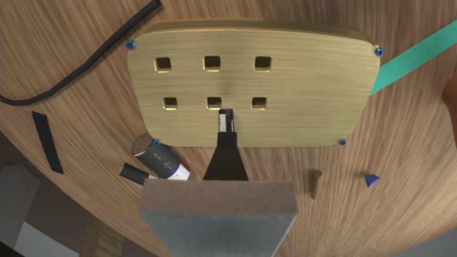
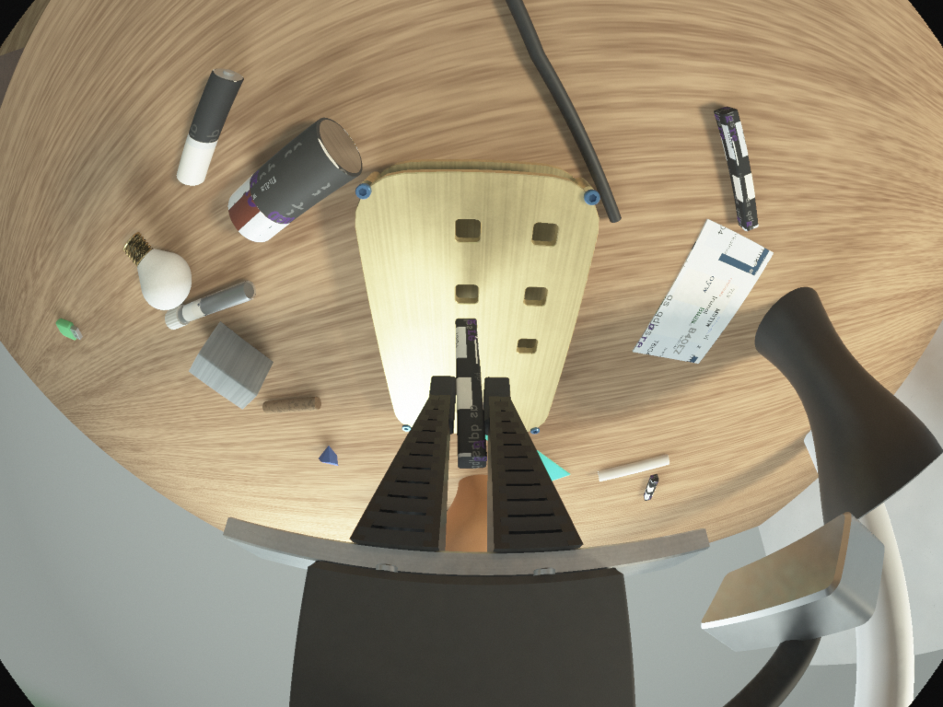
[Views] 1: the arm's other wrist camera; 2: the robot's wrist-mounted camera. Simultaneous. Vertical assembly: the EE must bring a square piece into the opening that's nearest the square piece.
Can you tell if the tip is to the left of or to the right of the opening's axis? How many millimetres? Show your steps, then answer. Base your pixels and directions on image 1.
Tip at (225, 114), opening at (214, 103)
Gap along the axis ≈ 10.7 mm
Pushed straight in, it lands at (226, 103)
Its miss has a component of 12.1 px to the right
Scale that way ≈ 1.63 px/mm
Offset = 12.1 / 1.63 = 7.4 mm
=> 7.4 mm right

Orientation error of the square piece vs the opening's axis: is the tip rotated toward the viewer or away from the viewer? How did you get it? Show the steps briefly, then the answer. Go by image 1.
If it were straight, the square piece would be seen about 41° from end-on
It's seen about 38° from end-on
Its rear end leans 41 - 38 = 3° toward the viewer, so its tip points away from the viewer
=> away

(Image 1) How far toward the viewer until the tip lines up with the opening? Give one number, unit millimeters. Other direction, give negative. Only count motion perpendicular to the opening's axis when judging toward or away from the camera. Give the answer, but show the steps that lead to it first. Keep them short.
Image 1: tip at (225, 114), opening at (214, 103)
Image 2: tip at (465, 326), opening at (466, 294)
Let g be the gap along the axis, d the offset away from image 1's camera, and s the offset to the right in image 1
s ≈ 7.4 mm
In image 1 it looks 6.0 mm out along the axis: 0.62 g + 0.78 d - 0.03 s = 6.0
In image 2 it looks 0.2 mm across the axis (right is positive): -1.0 d - 0.04 s = 0.2
Solving: g = 10.7 mm, d = -0.5 mm
=> -0.5

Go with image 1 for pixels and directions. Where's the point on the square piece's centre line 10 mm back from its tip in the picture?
(226, 125)

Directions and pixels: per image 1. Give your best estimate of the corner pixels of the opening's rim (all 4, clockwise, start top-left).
(206, 97), (221, 97), (221, 108), (207, 108)

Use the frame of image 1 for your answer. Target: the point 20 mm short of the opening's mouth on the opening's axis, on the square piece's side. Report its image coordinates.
(212, 125)

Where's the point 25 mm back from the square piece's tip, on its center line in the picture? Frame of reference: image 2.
(468, 376)

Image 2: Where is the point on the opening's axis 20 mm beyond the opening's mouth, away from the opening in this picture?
(465, 327)

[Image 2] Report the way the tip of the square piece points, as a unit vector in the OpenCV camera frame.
[-0.04, -0.73, 0.68]

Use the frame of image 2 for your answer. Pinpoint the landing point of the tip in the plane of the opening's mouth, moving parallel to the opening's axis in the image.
(466, 309)

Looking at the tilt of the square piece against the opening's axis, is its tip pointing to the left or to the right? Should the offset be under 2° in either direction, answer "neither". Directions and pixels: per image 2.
left

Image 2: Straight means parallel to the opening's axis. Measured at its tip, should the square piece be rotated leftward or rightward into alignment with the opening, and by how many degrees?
Rightward, 3°
